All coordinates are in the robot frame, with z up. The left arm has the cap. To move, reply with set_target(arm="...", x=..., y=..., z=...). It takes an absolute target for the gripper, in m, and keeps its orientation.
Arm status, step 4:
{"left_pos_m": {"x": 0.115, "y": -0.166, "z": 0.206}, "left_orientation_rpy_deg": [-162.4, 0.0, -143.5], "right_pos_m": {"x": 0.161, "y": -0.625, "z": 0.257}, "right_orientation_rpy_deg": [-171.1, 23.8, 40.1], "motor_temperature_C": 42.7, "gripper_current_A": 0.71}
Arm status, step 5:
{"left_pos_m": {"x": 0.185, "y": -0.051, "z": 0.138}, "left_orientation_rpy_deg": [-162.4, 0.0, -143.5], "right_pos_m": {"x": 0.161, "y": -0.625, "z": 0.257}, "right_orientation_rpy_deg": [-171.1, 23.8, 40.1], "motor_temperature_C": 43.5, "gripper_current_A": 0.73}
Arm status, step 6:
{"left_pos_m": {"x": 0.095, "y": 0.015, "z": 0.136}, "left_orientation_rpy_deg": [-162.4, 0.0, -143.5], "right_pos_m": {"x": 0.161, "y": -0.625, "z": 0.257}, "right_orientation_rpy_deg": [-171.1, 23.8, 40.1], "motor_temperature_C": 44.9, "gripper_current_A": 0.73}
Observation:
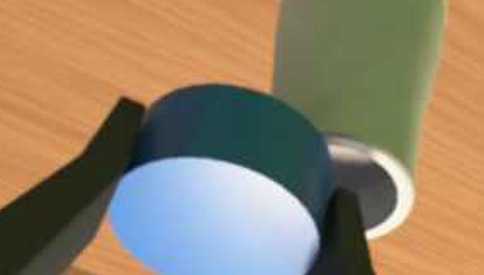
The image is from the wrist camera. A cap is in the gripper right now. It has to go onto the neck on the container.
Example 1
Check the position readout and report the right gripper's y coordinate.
-0.625

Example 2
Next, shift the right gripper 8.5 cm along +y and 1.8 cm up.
set_target(arm="right", x=0.161, y=-0.540, z=0.275)

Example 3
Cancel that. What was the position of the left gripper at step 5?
{"x": 0.185, "y": -0.051, "z": 0.138}

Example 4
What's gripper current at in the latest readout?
0.73 A

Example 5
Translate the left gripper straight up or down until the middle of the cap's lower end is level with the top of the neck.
set_target(arm="left", x=0.095, y=0.015, z=0.136)
